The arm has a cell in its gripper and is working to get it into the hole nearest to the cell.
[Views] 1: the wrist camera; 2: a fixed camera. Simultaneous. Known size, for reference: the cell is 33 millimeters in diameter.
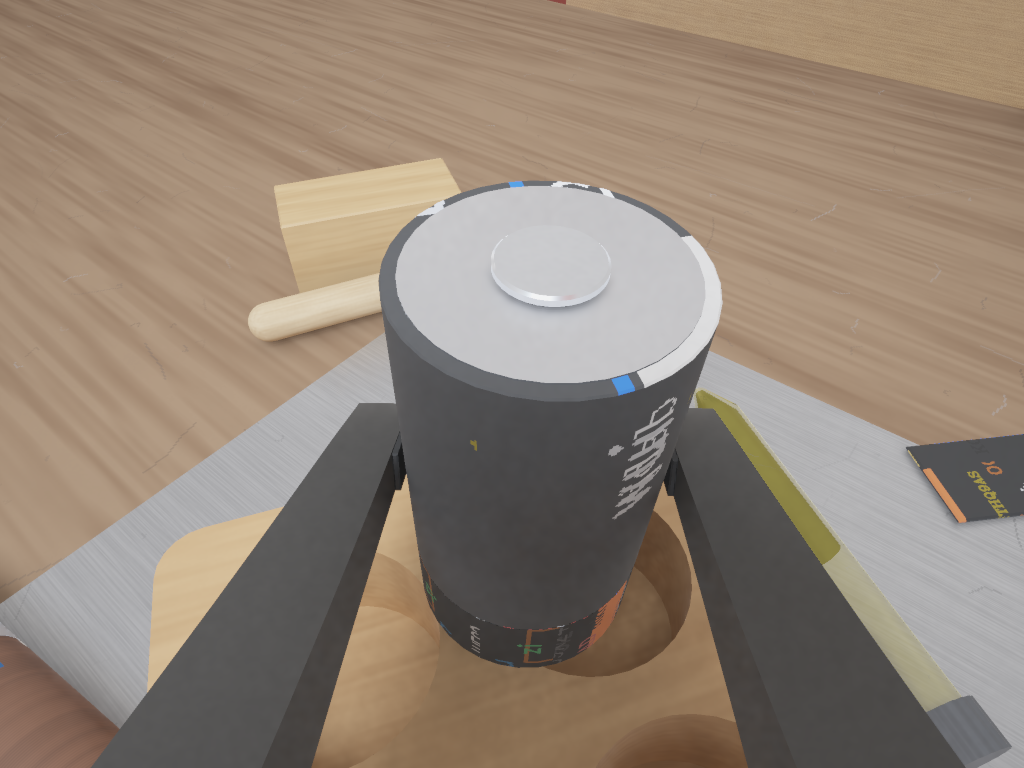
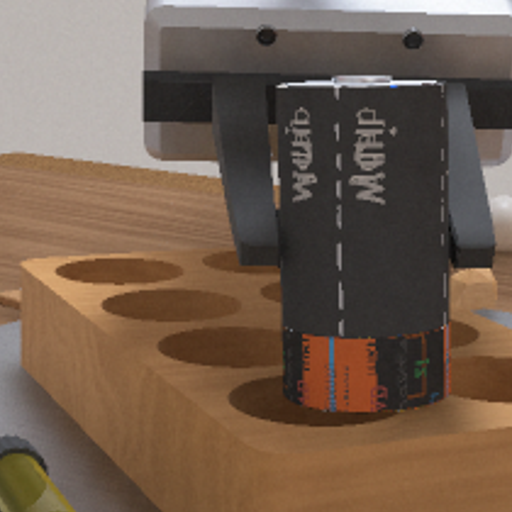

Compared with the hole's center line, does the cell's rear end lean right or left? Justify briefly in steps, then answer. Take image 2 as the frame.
Lower end at x=367, y=392
50 mm back along its center line: x=362, y=139
If it were straight, that would be at x=375, y=141
The difference has a component of 12.9 px left
At about 5.18 px/mm, that's 12.9 / 5.18 = 2.5 mm
Its rear end leans asin(2.5 / 50) = 3° that way, so its lower end points right
Answer: left
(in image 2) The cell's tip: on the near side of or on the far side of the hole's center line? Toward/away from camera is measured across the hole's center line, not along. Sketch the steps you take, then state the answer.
Image 2: lower end at x=367, y=392, hole at x=317, y=398
Image 1: lower end at x=523, y=565, hole at x=583, y=569
Let g be the gap along the axis, d the offset away from image 2's camera, and s the offset to the right in image 2
s ≈ 9.7 mm
In image 2 it looks 1.5 mm out along the axis: 0.96 g + 0.29 d - 0.01 s = 1.5
In image 1 it looks -0.9 mm out along the axis: 0.5 g - 0.86 d - 0.03 s = -0.9
Solving: g = 1.2 mm, d = 1.4 mm
Answer: far side
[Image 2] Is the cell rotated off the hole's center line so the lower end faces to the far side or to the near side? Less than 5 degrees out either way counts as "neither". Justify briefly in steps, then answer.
If it were straight, the cell would be seen about 74° from end-on
It's seen about 76° from end-on
Its rear end leans 76 - 74 = 2° to the far side, so its lower end points to the near side
Answer: neither
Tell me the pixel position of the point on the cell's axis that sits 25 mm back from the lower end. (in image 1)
x=531, y=479
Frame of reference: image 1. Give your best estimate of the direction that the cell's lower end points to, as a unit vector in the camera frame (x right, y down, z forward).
[-0.03, 0.67, 0.74]
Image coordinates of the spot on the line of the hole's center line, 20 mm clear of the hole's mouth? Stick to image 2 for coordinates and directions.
x=320, y=299
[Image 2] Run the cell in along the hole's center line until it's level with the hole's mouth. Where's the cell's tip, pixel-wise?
x=366, y=398
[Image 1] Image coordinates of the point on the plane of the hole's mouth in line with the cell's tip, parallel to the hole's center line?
x=523, y=569
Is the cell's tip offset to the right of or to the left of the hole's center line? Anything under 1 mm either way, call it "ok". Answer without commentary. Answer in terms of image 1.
left
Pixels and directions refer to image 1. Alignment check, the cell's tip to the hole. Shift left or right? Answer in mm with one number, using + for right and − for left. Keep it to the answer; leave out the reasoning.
9.8
